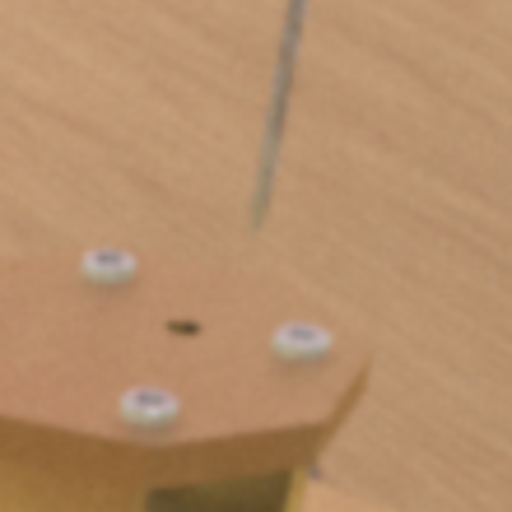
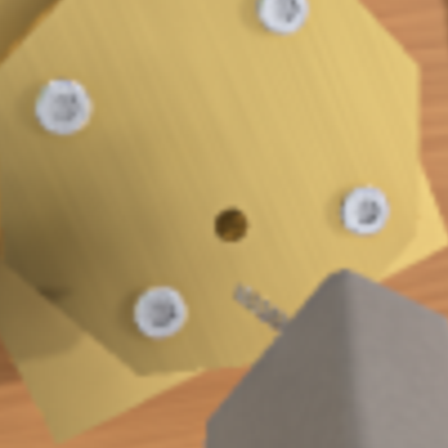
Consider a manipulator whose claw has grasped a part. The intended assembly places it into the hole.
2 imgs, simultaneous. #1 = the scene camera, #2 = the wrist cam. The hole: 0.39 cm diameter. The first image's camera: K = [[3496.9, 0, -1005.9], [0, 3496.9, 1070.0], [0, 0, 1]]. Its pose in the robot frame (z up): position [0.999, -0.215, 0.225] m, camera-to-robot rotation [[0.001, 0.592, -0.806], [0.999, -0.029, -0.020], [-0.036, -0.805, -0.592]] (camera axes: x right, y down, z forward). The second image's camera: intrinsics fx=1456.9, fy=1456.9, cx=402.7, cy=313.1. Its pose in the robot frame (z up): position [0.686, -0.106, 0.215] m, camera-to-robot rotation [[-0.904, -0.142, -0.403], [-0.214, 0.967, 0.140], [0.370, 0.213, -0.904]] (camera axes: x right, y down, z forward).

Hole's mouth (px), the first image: (183, 327)
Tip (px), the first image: (253, 236)
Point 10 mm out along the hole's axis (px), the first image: (198, 242)
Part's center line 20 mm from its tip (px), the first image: (287, 55)
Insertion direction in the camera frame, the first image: [0.04, 0.81, 0.59]
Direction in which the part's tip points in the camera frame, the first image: [0.04, 0.81, 0.59]
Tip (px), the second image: (233, 287)
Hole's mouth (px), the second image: (231, 225)
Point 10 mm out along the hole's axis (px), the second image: (255, 240)
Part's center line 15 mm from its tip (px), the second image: (274, 317)
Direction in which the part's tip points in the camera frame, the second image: [-0.37, -0.21, 0.90]
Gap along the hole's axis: 11 mm
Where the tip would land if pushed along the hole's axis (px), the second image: (207, 267)
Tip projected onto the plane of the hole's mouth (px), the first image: (235, 332)
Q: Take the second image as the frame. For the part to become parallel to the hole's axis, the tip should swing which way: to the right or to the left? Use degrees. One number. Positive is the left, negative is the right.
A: 0
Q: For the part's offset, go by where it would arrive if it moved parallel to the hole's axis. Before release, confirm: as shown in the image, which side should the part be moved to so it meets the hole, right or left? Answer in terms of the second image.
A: Right
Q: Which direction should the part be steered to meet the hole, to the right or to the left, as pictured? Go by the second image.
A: It should be steered to the right.
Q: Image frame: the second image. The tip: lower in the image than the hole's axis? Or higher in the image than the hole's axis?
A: Lower
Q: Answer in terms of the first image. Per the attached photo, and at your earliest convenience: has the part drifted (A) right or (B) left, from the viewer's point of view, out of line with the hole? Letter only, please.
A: A
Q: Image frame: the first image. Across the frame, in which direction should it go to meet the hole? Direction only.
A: left
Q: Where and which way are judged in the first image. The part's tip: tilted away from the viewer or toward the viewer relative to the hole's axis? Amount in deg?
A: 0 degrees
